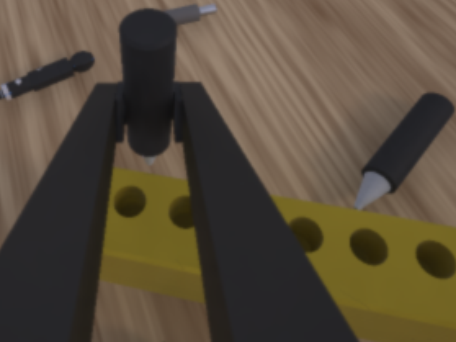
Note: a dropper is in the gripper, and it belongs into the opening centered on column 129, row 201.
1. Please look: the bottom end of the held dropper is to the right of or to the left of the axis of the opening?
Right
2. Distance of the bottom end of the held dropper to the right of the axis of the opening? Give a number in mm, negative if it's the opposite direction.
8.7
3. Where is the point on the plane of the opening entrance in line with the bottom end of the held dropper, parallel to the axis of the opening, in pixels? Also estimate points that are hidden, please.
[149, 163]
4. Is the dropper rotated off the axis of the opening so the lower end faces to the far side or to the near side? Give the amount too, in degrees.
Near side, 1°
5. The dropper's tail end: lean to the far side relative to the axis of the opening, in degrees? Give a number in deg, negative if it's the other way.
1
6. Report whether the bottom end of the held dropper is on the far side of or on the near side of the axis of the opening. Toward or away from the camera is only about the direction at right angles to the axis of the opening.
Far side
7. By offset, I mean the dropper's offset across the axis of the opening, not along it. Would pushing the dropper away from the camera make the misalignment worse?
Yes
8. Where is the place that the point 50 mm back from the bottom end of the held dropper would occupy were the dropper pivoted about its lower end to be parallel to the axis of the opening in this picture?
[140, 78]
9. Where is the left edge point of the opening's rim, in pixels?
[113, 203]
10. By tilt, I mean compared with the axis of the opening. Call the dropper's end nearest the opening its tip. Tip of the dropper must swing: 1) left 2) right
2
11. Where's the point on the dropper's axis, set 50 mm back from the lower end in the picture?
[148, 75]
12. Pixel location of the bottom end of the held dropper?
[149, 162]
